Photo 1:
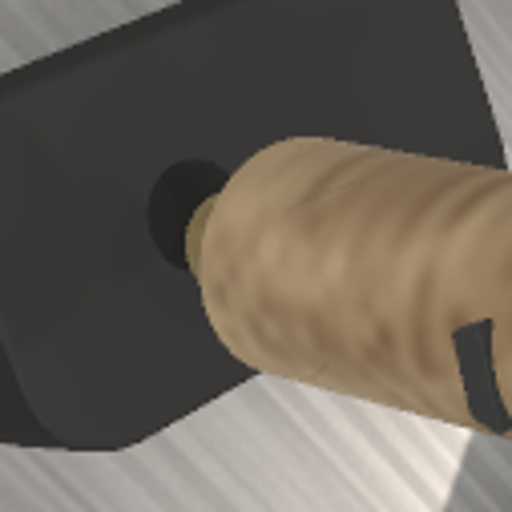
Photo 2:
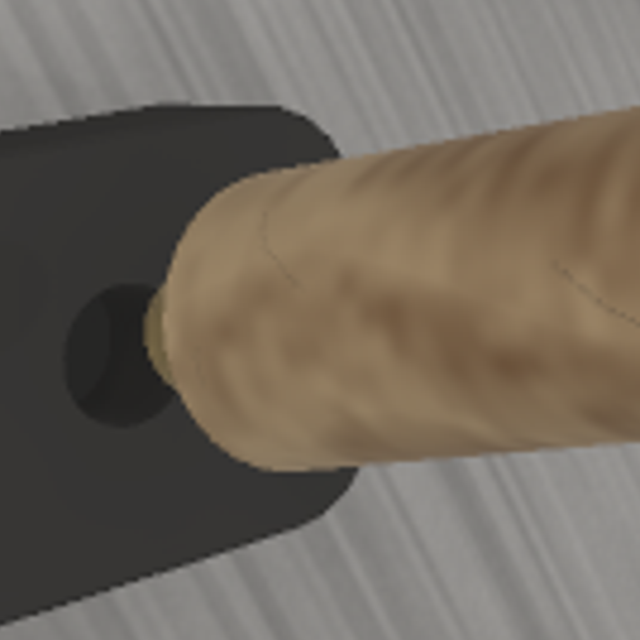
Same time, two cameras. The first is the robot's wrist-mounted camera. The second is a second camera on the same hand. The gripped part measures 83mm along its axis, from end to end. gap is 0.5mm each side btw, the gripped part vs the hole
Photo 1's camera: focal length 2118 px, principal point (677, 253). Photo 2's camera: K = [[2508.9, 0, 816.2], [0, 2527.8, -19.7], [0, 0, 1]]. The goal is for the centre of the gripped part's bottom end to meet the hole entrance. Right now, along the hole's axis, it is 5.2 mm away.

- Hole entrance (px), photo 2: (127, 355)
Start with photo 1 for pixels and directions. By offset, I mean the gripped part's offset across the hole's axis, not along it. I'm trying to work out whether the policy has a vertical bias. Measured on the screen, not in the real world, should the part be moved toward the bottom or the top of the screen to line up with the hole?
Top
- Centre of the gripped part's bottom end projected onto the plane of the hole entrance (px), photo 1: (186, 241)
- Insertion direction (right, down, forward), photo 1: [-0.74, 0.02, 0.68]
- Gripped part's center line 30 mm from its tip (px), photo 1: (500, 301)
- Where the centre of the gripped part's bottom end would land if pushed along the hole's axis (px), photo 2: (148, 325)
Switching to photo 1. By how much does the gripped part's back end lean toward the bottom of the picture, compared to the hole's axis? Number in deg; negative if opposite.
9
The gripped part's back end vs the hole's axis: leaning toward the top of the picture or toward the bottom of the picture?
Down
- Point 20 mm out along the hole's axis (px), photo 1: (364, 206)
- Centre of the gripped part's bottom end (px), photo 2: (196, 332)
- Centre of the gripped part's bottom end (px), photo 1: (227, 240)
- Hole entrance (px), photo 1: (197, 215)
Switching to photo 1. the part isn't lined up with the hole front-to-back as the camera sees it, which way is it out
forward, toward the camera
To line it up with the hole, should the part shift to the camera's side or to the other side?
the other side
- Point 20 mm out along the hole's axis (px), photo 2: (322, 384)
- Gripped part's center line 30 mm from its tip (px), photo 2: (534, 287)
